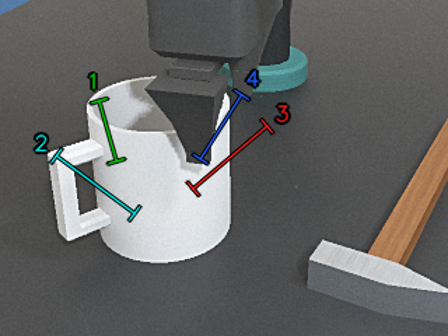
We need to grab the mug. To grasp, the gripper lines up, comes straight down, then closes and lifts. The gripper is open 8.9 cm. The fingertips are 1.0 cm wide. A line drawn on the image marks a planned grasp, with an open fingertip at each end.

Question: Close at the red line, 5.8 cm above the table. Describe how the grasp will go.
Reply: A finger catches its edge, and pushes it aside.
